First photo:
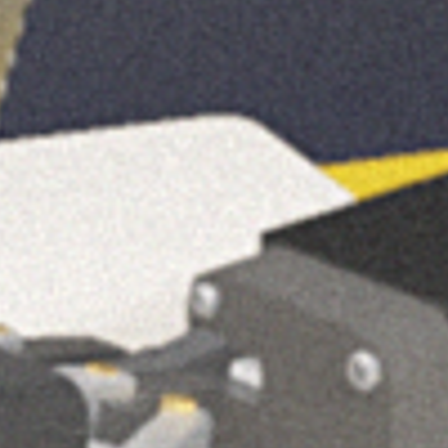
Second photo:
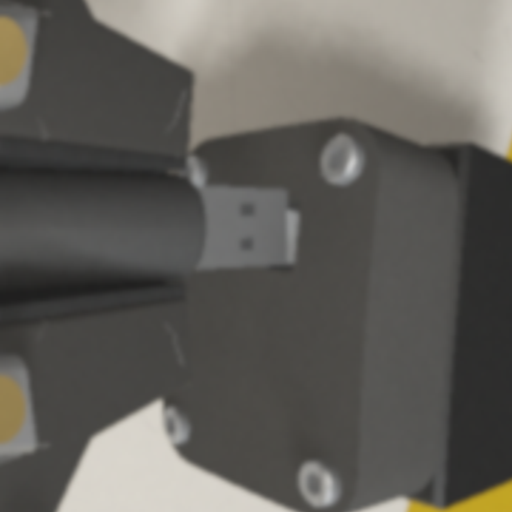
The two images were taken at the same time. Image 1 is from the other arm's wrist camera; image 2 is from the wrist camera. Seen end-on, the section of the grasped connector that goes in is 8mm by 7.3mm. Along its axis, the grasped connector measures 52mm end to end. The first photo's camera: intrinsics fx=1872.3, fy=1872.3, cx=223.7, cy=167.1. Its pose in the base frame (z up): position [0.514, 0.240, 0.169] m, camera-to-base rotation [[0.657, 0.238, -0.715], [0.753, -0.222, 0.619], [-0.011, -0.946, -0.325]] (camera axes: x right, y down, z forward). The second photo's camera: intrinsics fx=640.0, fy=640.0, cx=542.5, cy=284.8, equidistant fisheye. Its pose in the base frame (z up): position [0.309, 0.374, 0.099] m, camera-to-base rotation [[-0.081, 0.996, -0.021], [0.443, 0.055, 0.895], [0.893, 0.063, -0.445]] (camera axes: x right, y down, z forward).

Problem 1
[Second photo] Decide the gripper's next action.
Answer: Swing the grasped connector's tail end 7 degrees toward the top of the picture, pivoting on its leading end. Move the grasped connector 1 mm toward the bottom of the picture and 6 mm to the far side. Then guide it straight in.
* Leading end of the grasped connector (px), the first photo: (213, 353)
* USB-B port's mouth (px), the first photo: (243, 376)
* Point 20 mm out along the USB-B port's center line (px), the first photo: (148, 413)
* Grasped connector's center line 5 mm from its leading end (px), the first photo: (192, 364)
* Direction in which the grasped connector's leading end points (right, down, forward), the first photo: [0.67, -0.28, 0.69]
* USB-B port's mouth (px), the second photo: (276, 235)
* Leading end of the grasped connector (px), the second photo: (269, 227)
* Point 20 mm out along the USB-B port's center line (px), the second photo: (137, 214)
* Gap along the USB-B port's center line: 6 mm
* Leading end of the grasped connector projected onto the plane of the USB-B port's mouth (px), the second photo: (307, 233)
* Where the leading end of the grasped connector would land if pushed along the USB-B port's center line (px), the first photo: (241, 343)
